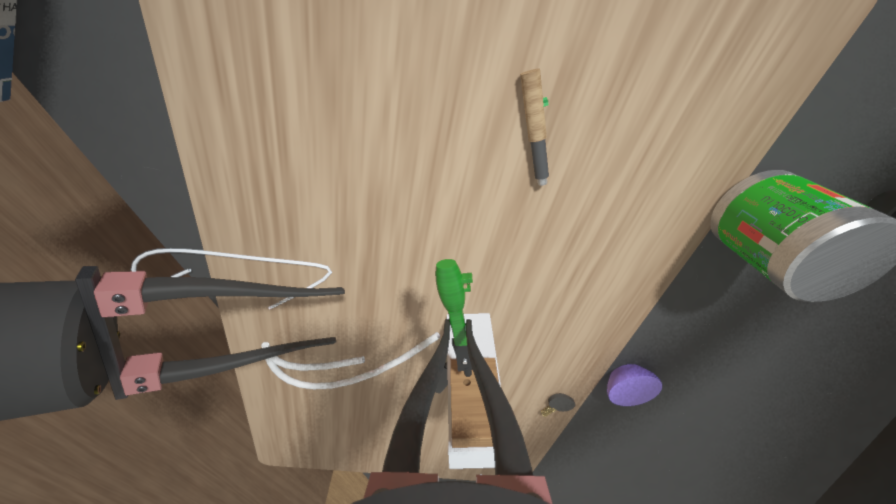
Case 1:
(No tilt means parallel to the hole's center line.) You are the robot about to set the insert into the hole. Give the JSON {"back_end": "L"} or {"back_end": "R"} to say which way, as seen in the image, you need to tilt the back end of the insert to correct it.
{"back_end": "R"}

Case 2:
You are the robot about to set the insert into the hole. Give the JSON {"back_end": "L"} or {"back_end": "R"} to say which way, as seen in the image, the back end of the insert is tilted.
{"back_end": "L"}

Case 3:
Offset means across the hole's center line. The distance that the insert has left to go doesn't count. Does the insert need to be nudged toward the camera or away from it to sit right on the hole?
Away from it
